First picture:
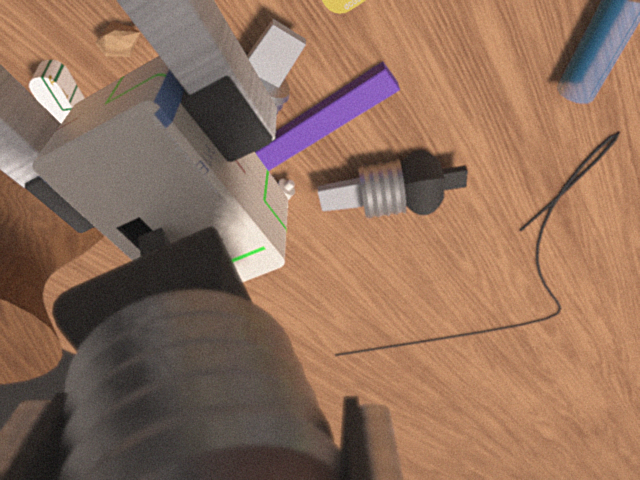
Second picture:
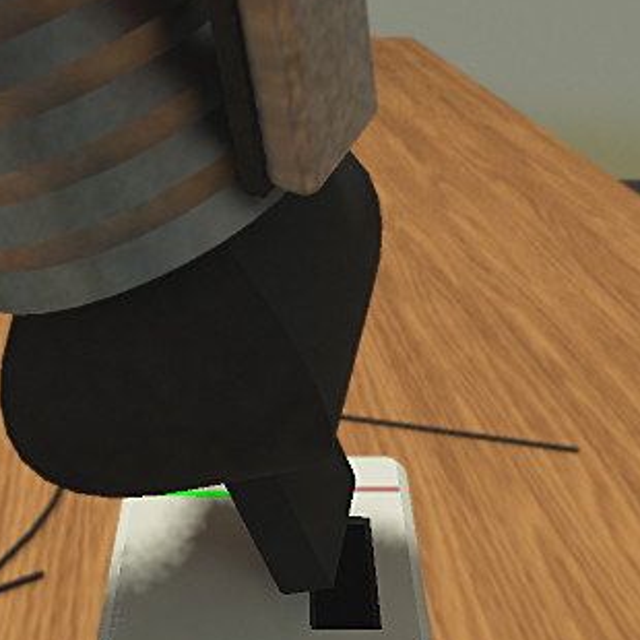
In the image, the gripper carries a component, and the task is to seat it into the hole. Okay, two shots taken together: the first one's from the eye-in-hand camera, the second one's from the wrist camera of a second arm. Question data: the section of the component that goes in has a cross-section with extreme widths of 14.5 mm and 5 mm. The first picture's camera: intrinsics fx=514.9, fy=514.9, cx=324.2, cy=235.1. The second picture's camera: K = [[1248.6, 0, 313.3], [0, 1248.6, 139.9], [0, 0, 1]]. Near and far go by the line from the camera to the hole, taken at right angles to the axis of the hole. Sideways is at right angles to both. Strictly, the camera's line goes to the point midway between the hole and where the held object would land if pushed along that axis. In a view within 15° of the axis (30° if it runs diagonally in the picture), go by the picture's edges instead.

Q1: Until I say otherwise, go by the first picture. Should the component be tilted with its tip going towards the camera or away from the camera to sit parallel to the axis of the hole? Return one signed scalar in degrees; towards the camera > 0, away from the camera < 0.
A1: 19
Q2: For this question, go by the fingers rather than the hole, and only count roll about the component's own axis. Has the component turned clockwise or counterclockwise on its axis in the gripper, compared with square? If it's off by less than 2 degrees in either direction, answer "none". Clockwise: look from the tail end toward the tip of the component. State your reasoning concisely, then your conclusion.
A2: Across its tip, its midline runs from (154, 261) to (175, 252)
Square in the fingers, that would run from (153, 258) to (176, 255)
So it's rolled about 19° counterclockwise
=> Counterclockwise
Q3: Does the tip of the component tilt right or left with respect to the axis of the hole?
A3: Left
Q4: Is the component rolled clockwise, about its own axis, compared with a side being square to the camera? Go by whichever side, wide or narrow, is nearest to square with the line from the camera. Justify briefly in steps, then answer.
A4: Across its tip, its midline runs from (154, 261) to (175, 252)
Square to the camera, that would run from (153, 259) to (176, 255)
So it's rolled about 16° counterclockwise
=> No
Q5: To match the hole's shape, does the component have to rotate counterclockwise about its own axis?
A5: Yes
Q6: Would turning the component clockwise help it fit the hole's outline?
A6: No.
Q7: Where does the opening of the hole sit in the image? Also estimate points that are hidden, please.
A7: (152, 246)
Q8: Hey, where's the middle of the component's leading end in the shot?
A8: (165, 257)
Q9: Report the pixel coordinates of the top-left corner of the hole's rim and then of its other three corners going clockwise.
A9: (119, 228), (139, 219), (184, 264), (165, 271)
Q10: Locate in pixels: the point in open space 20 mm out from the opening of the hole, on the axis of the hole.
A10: (127, 321)
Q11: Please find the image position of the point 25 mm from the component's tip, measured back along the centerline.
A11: (179, 329)
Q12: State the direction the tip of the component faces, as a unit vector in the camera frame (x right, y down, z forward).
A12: [-0.35, -0.46, 0.82]
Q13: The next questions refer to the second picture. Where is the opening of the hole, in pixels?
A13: (342, 569)
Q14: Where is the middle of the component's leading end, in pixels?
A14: (322, 536)
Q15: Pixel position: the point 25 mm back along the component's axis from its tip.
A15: (219, 327)
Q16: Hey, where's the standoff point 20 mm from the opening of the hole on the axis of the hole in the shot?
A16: (349, 386)
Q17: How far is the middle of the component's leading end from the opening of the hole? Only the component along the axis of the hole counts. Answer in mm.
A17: 1.8 mm
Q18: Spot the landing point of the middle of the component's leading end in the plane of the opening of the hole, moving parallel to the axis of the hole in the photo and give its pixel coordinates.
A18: (321, 552)
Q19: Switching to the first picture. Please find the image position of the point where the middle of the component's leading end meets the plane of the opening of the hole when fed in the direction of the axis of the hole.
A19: (167, 251)
